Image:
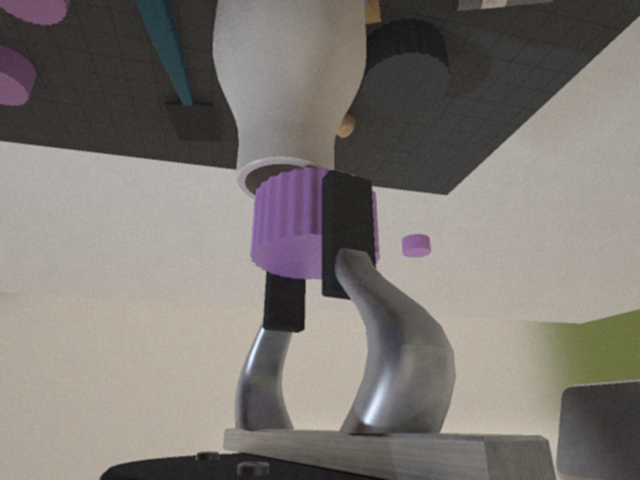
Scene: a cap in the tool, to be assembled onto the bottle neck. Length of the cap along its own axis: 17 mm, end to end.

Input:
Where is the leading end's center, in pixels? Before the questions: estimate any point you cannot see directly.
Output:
[315, 200]

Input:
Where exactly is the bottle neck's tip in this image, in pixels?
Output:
[285, 185]

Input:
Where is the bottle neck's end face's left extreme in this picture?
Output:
[238, 183]

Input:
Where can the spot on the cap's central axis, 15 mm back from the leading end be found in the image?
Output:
[315, 253]

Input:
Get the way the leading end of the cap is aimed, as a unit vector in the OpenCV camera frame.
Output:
[0.00, -0.91, 0.42]

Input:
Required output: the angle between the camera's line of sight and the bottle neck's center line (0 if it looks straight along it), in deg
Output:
61°

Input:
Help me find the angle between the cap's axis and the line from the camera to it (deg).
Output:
62°

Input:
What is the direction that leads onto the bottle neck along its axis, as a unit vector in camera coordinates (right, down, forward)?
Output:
[0.00, -0.92, 0.40]

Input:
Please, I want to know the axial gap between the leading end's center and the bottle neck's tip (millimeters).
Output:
2.5 mm

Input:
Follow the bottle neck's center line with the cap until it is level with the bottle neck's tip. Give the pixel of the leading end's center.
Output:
[315, 192]

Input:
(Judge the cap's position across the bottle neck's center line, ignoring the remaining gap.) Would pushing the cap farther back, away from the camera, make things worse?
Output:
Yes

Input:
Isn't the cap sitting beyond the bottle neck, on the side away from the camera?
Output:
Yes

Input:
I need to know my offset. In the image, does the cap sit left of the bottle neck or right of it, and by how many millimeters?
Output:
Right of it, 8.1 mm

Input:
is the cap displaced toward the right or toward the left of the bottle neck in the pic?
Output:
toward the right

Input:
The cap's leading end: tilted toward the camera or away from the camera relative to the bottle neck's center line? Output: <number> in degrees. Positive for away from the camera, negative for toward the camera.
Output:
1

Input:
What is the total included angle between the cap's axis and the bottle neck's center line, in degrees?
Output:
1°
